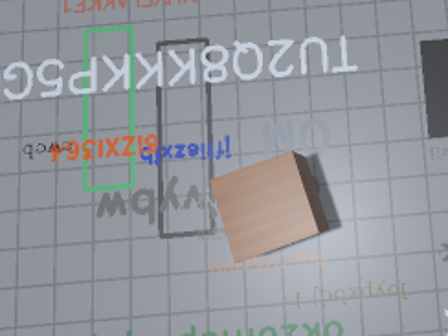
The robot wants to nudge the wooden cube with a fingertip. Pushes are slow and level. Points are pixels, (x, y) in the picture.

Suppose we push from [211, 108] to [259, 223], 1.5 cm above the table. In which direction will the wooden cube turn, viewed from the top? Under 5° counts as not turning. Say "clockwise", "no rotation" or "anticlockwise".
anticlockwise
